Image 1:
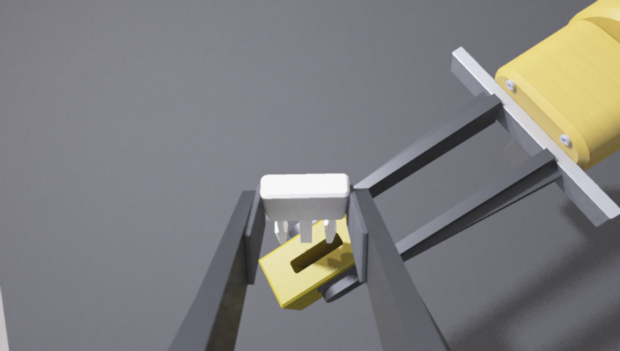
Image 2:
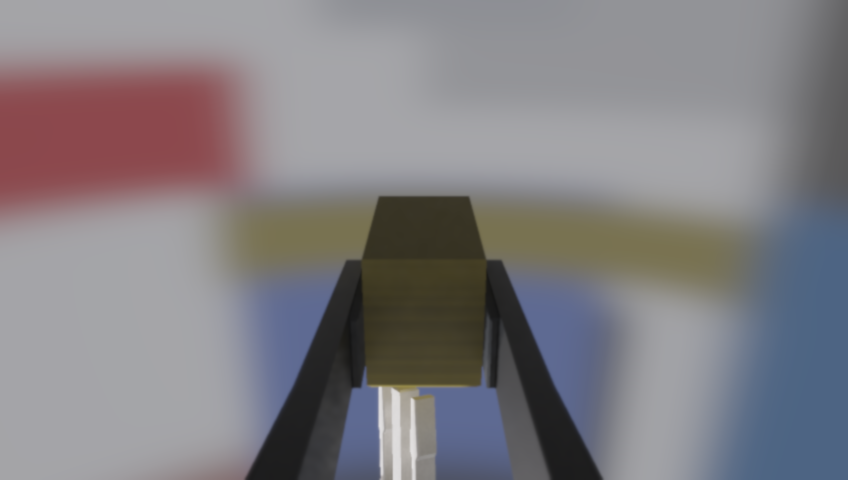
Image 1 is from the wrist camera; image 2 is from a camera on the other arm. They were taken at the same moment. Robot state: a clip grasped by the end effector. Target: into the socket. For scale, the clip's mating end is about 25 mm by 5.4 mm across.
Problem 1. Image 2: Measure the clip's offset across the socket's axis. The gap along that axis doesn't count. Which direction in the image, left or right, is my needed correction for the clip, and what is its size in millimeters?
Right, 4.8 mm

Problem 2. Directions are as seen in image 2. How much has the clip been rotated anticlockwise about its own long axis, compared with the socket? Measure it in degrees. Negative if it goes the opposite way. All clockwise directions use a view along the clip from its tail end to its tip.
-27

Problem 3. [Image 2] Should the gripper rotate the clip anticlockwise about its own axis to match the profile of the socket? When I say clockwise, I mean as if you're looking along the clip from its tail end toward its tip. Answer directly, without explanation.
Yes

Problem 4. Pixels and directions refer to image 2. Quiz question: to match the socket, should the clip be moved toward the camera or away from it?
Away from it

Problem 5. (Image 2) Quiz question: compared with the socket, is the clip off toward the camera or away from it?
Toward it

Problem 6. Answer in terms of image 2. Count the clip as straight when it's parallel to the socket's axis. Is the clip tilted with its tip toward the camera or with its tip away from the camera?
It's tilted 18° with its tip away from the camera.

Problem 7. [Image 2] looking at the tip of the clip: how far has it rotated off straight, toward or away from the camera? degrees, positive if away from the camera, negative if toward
+18°

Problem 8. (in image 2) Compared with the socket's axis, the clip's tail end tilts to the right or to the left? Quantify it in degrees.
0°

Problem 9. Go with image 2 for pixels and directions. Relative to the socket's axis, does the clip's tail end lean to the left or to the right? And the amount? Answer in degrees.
0°

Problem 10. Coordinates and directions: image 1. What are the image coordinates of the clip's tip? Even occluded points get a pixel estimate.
(306,237)

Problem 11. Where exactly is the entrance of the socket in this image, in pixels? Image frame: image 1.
(316,252)

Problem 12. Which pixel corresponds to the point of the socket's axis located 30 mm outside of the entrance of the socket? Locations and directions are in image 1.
(296,241)

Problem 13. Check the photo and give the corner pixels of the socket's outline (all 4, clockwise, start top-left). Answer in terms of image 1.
(288,261), (336,231), (344,243), (295,274)

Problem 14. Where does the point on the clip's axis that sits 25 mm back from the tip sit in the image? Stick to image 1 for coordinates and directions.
(305,215)

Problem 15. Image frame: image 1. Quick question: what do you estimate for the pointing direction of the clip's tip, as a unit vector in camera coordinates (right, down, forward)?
[0.00, 0.47, 0.89]

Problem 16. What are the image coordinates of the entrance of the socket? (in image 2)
(423,341)

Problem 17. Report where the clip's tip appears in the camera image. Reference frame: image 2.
(405,386)

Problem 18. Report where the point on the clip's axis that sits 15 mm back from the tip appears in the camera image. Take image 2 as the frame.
(406,444)

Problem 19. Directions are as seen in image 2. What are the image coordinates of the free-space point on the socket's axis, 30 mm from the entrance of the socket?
(423,438)

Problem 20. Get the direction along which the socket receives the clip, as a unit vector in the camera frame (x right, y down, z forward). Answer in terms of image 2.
[0.00, -0.94, -0.34]

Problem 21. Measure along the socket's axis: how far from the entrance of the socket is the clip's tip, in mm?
12.4 mm

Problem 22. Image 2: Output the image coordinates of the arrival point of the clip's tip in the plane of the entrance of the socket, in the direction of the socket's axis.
(404,344)

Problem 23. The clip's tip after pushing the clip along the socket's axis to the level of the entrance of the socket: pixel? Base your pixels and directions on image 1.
(313,242)

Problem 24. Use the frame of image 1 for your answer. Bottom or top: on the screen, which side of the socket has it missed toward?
top
